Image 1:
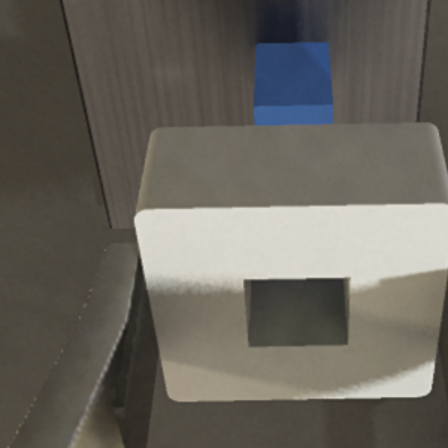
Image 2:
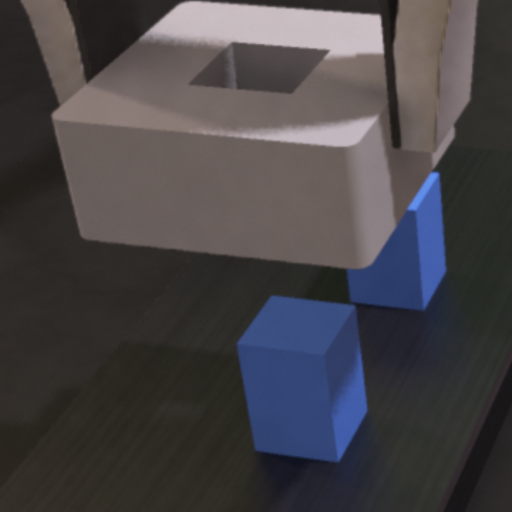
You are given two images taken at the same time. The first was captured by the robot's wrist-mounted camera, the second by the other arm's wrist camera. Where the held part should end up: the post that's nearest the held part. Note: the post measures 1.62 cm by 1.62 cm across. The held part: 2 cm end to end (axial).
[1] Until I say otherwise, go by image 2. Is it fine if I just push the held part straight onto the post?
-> Yes. It's lined up and straight, so slide it straight on.
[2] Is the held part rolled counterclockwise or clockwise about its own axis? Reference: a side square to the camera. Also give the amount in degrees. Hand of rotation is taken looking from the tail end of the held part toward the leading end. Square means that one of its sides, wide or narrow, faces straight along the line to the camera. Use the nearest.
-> Clockwise, 26°
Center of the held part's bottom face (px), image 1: [296, 228]
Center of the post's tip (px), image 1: [294, 137]
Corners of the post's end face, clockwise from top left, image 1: [253, 106], [333, 104], [332, 165], [257, 167]
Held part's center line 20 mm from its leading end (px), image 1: [297, 311]
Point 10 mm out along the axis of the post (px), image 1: [294, 167]
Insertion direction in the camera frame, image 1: [-0.02, -0.66, 0.75]
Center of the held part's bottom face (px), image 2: [277, 183]
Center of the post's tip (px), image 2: [297, 324]
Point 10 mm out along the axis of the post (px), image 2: [290, 276]
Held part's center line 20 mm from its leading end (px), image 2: [261, 69]
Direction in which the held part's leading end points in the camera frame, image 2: [0.02, 0.79, 0.61]
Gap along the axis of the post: 27.9 mm
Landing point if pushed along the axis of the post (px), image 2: [297, 323]
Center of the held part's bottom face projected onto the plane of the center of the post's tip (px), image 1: [294, 135]
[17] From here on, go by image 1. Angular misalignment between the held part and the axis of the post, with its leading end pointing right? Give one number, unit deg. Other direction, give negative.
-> 0
